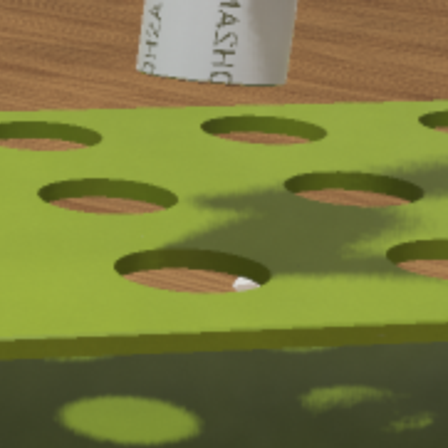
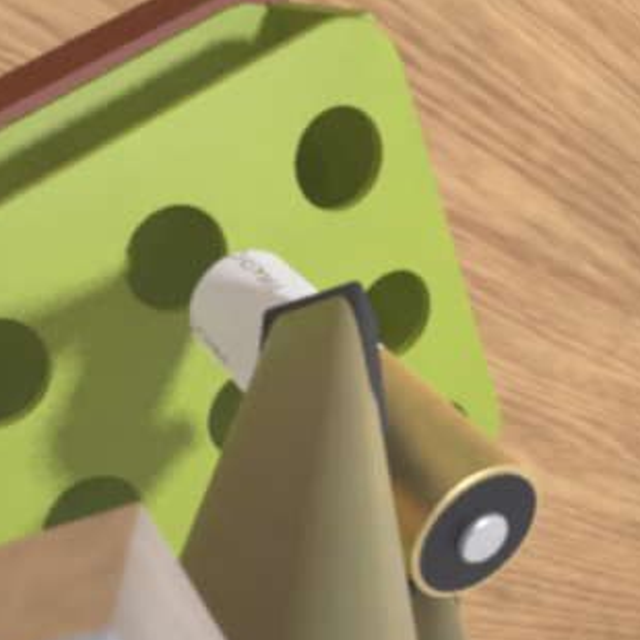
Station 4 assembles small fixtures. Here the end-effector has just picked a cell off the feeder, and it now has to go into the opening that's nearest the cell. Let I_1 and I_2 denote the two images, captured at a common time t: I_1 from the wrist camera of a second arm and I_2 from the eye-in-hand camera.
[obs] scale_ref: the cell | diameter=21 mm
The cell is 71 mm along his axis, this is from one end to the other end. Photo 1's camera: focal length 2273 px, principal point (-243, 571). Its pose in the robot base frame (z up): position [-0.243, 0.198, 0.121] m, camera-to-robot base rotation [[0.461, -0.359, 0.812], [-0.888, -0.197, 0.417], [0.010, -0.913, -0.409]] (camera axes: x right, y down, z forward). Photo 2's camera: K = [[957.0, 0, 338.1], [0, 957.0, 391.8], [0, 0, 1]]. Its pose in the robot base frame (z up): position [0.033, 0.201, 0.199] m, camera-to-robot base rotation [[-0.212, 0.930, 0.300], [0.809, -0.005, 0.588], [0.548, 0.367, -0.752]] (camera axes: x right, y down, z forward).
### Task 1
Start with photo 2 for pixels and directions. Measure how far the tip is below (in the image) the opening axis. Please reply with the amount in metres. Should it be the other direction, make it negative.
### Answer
0.0005
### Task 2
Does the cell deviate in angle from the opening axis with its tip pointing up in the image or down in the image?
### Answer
Up
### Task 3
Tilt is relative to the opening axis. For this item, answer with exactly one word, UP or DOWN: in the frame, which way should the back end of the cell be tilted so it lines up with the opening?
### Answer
UP
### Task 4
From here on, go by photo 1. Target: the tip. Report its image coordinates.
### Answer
(210, 78)
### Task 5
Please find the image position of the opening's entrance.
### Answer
(192, 270)
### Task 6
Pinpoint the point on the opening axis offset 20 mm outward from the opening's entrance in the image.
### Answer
(204, 134)
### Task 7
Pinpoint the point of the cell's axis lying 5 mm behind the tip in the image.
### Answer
(215, 42)
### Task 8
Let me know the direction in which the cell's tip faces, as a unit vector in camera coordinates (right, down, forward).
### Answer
[-0.08, 0.95, 0.29]
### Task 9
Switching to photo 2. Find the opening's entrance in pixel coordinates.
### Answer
(177, 260)
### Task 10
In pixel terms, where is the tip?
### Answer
(242, 303)
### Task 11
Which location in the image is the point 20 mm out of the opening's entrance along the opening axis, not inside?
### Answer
(222, 288)
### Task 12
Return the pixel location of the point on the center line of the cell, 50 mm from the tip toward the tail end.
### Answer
(394, 451)
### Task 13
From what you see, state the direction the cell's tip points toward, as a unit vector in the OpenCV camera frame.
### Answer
[-0.51, -0.49, 0.71]
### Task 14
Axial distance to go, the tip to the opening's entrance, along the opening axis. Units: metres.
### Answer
0.0279 m
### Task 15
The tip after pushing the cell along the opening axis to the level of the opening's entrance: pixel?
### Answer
(177, 262)
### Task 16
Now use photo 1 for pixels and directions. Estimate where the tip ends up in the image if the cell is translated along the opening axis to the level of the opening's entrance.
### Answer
(192, 269)
